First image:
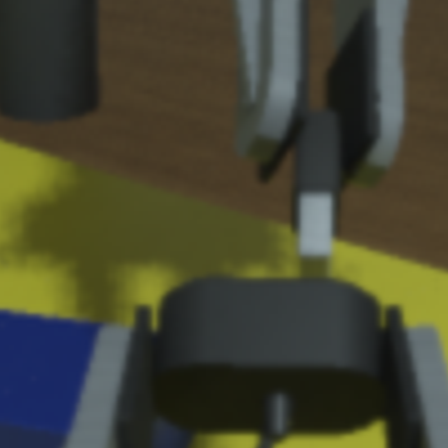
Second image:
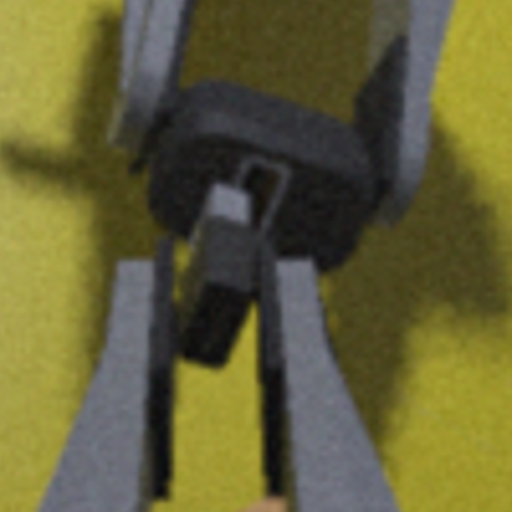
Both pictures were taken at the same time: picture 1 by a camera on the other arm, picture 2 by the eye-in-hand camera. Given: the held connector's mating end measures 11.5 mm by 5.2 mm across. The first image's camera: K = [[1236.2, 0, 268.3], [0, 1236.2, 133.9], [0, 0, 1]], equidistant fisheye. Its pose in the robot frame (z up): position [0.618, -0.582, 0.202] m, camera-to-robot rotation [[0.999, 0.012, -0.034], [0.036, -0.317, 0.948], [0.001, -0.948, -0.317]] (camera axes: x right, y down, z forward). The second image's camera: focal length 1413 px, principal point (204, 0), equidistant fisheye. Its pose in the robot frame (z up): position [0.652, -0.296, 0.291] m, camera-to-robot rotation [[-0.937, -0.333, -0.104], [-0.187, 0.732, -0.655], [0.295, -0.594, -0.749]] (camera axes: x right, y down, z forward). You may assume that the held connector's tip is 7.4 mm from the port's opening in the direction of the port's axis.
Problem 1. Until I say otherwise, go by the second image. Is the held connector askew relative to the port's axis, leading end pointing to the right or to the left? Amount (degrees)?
Right, 1°
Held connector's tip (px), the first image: (314, 275)
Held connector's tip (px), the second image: (217, 221)
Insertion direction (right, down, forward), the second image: [0.01, -0.31, 0.95]
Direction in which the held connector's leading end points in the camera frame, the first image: [-0.04, 0.76, -0.65]
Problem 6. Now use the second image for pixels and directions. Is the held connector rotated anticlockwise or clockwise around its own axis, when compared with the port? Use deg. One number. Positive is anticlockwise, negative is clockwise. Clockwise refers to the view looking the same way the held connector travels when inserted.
1
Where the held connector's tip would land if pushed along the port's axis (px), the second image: (217, 199)
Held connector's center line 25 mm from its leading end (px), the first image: (316, 153)
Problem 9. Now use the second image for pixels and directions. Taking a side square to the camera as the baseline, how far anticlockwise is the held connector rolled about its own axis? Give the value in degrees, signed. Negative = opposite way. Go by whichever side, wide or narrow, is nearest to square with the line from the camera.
-19
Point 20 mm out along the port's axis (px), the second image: (256, 264)
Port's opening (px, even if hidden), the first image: (281, 308)
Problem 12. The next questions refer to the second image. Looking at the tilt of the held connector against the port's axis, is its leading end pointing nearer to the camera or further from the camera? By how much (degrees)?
0°
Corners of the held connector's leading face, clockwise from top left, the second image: (214, 182), (248, 193), (221, 259), (187, 248)
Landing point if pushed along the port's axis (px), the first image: (313, 315)
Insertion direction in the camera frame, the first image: [-0.03, 0.77, -0.64]
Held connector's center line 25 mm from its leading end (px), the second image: (215, 310)
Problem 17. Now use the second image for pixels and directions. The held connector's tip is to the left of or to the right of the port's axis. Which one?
Left
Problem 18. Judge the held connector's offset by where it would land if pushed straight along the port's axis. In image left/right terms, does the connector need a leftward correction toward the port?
No
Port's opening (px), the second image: (253, 200)
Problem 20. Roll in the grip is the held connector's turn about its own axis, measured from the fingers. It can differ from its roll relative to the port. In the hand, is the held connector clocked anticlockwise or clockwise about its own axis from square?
Clockwise
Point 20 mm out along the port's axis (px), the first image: (284, 204)
